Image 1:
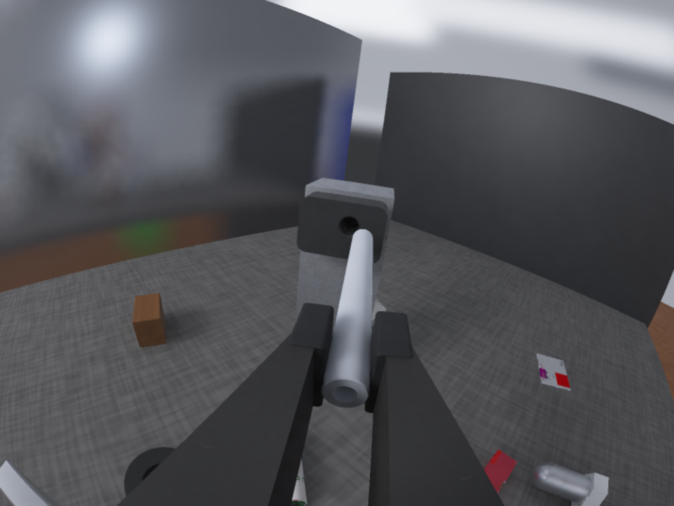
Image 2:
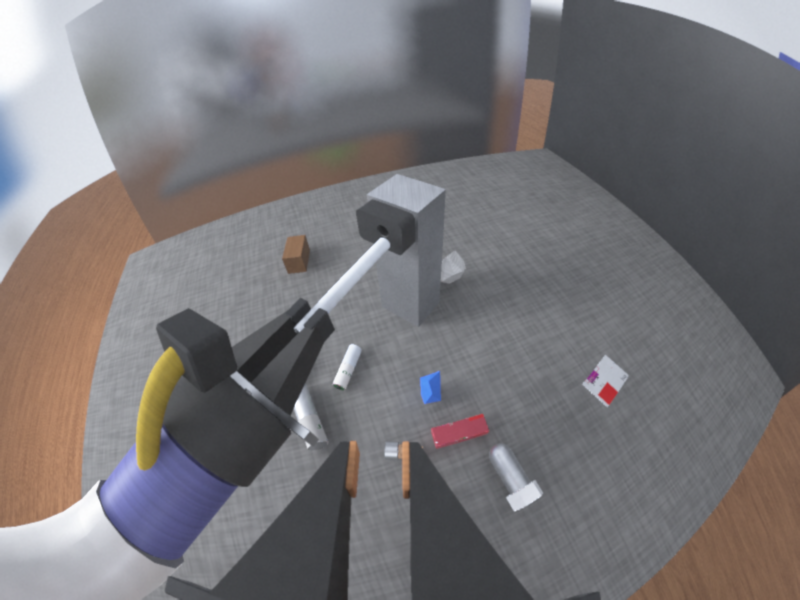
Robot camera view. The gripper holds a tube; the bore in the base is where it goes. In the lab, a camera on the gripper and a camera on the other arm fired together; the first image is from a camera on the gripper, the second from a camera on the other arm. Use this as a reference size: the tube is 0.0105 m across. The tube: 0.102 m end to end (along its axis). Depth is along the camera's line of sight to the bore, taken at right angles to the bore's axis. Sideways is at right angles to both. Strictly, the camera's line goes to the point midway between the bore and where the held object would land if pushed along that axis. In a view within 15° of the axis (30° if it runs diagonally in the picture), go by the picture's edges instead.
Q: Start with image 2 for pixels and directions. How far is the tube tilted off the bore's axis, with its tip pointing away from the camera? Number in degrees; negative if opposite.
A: 1.7
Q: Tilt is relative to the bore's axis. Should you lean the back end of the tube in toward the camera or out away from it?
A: away
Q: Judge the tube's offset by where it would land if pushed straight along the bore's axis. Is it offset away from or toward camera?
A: Toward
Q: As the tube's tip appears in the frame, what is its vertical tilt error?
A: Tip tilted up
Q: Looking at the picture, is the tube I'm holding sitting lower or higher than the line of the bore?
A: lower
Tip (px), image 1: [362, 238]
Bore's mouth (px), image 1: [349, 226]
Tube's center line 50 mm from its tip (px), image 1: [357, 284]
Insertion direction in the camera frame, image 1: [0.17, -0.36, 0.92]
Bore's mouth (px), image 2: [382, 231]
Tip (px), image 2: [384, 243]
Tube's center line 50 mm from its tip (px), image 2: [346, 283]
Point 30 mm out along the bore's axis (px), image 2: [359, 251]
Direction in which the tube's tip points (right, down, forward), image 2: [0.53, -0.66, 0.53]
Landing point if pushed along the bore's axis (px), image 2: [391, 237]
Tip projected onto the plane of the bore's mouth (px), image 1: [364, 233]
